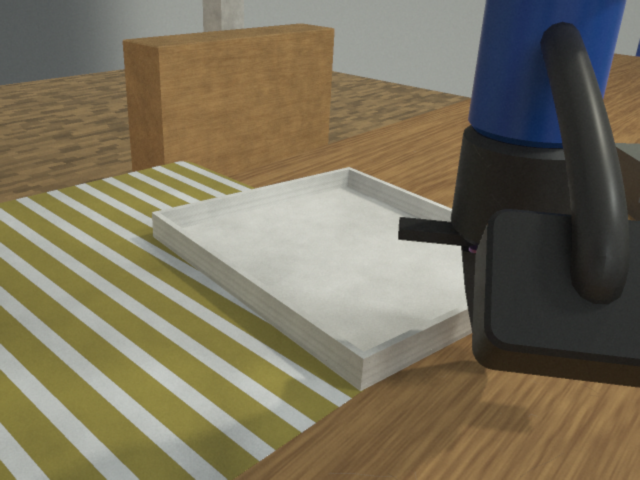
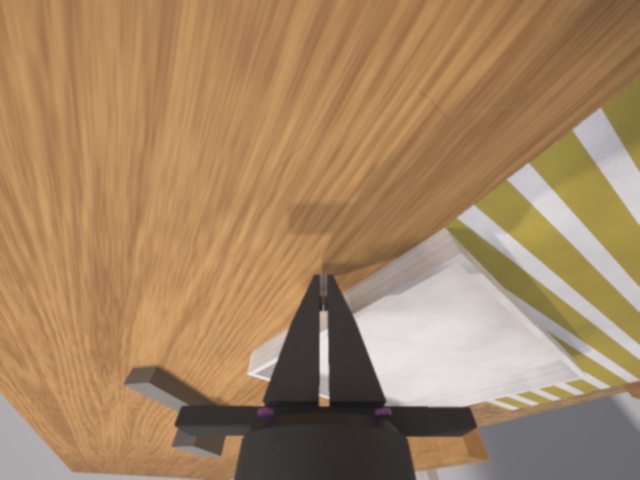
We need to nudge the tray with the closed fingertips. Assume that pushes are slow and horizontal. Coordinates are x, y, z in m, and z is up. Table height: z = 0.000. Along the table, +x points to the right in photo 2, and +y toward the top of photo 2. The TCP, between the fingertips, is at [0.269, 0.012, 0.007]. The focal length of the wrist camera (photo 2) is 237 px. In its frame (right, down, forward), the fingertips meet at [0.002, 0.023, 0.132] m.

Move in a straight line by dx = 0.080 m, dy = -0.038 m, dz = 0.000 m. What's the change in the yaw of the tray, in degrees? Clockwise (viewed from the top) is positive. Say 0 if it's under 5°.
19

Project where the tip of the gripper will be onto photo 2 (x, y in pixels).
[443, 319]

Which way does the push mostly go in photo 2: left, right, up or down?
right

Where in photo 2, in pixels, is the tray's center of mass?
[412, 357]

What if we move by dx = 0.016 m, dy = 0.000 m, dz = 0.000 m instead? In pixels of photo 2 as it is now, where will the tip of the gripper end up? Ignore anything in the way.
[351, 282]

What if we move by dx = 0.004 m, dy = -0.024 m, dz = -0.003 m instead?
[328, 302]
